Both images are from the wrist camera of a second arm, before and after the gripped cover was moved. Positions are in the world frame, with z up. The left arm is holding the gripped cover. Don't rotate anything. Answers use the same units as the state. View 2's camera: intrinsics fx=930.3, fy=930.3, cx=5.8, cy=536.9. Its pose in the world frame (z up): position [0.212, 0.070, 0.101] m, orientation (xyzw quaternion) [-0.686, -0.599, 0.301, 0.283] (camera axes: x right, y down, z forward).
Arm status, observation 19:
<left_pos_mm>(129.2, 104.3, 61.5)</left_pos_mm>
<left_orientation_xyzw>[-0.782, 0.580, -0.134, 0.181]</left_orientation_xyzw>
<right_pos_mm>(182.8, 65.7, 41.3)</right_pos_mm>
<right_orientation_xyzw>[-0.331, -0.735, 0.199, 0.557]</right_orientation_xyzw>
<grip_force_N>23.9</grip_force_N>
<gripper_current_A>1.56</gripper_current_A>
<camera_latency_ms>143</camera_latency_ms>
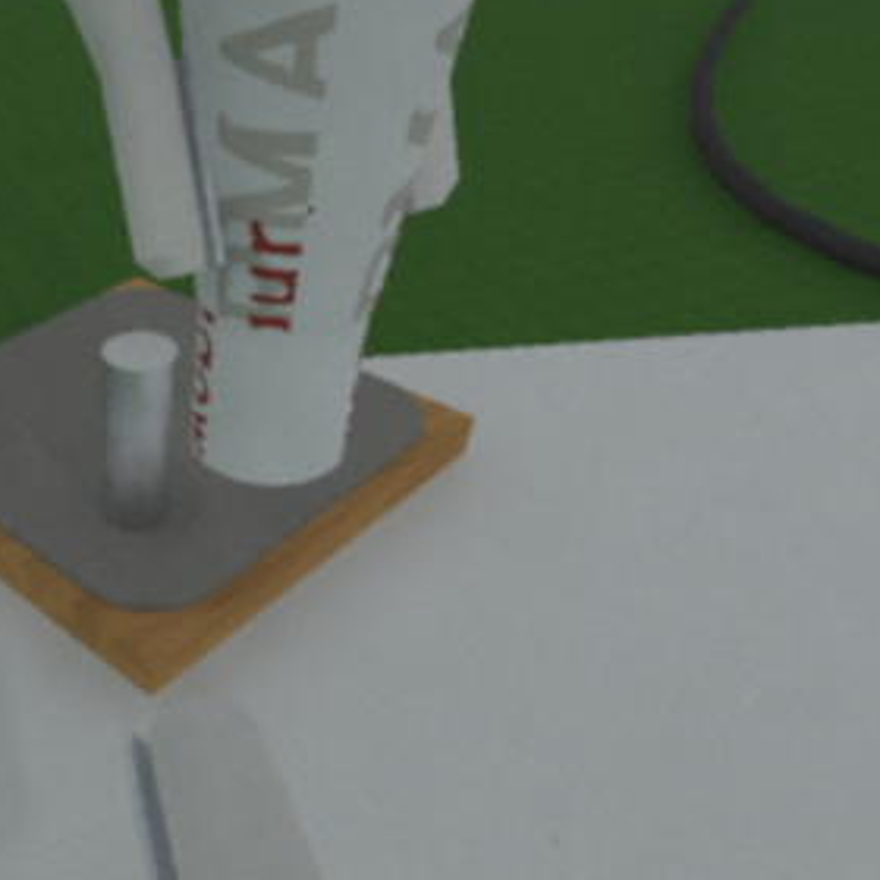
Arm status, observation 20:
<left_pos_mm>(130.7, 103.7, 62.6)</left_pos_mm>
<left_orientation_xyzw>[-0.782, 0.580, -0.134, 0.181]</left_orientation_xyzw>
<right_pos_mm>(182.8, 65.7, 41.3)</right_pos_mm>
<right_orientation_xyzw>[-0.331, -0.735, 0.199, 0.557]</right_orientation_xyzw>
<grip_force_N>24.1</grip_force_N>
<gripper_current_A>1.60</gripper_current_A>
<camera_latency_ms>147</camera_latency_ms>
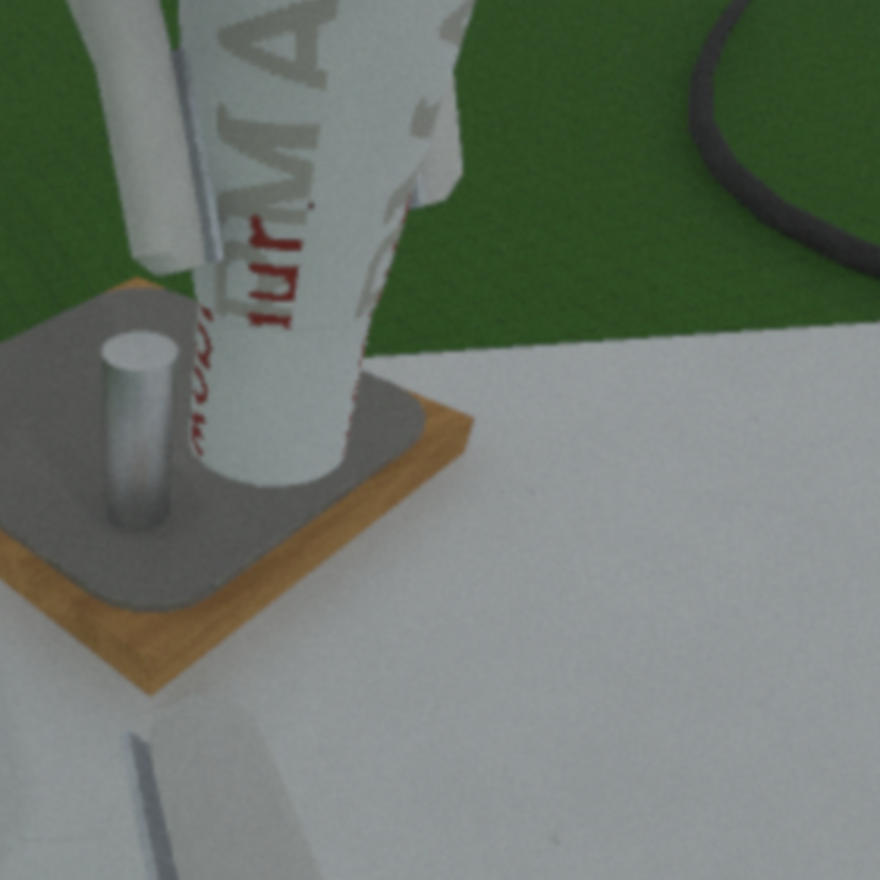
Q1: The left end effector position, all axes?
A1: (130.7, 103.7, 62.6)
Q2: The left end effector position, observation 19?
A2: (129.2, 104.3, 61.5)
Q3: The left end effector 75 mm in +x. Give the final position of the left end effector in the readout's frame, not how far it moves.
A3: (205.7, 103.7, 62.6)
